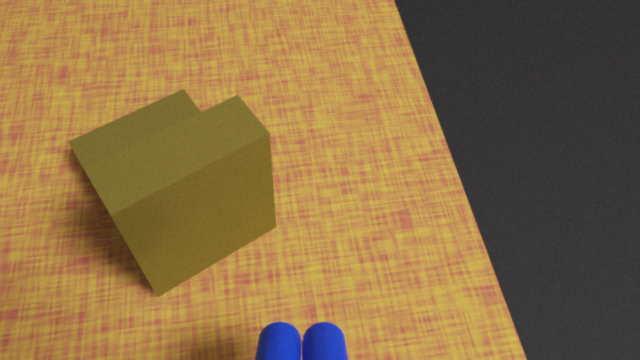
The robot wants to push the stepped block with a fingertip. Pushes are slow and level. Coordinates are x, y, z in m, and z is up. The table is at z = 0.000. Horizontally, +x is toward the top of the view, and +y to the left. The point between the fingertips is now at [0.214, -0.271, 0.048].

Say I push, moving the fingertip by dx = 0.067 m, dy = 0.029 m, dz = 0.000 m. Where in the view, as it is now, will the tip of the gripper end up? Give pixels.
[220, 147]

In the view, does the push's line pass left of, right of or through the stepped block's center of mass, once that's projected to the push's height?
Right of it

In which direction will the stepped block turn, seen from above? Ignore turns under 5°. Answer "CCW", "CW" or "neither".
CCW

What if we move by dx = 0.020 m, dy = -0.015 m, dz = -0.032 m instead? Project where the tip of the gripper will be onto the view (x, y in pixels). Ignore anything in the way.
[345, 316]

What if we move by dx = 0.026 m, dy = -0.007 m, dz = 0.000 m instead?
[326, 260]
